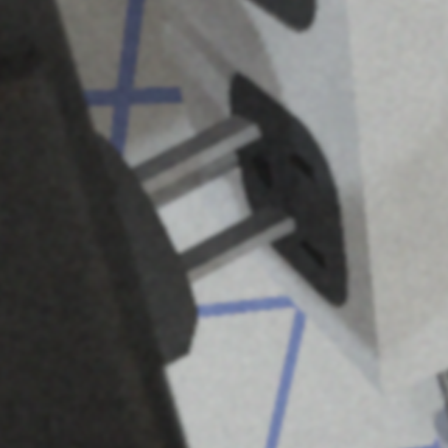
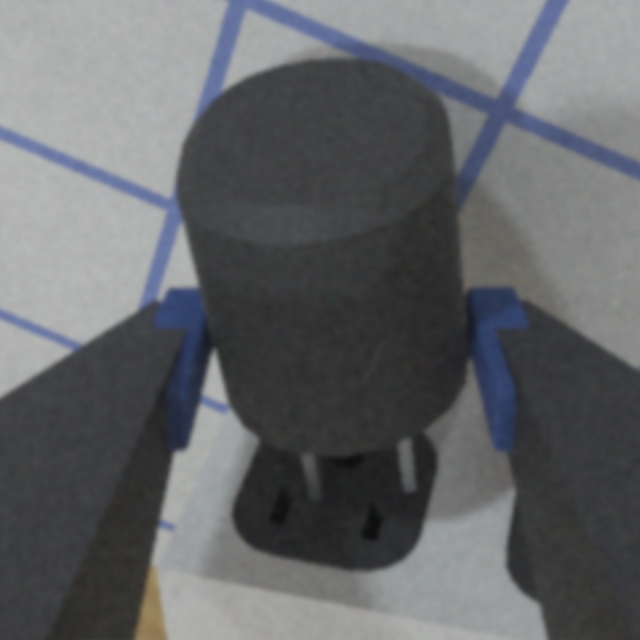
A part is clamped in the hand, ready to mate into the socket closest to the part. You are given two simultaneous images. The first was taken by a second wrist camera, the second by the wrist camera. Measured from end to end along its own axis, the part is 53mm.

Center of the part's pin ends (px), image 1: (250, 160)
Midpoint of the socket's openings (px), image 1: (284, 188)
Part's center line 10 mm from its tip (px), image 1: (180, 197)
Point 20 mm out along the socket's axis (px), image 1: (135, 248)
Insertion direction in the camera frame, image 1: [0.91, -0.36, 0.18]
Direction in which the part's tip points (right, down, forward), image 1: [0.88, -0.46, 0.12]
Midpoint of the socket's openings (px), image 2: (337, 484)
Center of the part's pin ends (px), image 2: (362, 453)
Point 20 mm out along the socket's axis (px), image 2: (336, 377)
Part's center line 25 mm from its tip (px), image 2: (340, 315)
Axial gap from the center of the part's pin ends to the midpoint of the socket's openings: 1.8 mm
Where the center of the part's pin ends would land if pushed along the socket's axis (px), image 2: (362, 462)
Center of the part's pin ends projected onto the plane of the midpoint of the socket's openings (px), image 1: (263, 155)
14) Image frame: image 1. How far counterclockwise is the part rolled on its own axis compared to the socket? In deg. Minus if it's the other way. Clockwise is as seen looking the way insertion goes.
13.7
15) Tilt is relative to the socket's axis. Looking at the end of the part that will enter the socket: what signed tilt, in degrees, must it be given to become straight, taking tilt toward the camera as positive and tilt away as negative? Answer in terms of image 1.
-3.4°
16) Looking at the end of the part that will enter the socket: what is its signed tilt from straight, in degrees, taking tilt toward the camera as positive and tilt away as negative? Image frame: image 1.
3.4°
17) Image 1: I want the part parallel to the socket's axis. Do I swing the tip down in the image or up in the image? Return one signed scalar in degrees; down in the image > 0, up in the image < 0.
6.0
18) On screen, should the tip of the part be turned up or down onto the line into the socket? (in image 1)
down
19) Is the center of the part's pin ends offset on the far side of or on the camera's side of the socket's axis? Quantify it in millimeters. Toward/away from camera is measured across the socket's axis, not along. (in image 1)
2.6 mm to the far side
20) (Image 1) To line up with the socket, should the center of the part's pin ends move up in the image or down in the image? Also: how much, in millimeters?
4.8 mm down
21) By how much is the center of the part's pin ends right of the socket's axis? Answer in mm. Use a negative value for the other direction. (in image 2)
3.5
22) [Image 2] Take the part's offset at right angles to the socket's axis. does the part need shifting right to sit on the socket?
no
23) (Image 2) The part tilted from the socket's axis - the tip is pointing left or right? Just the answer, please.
Right
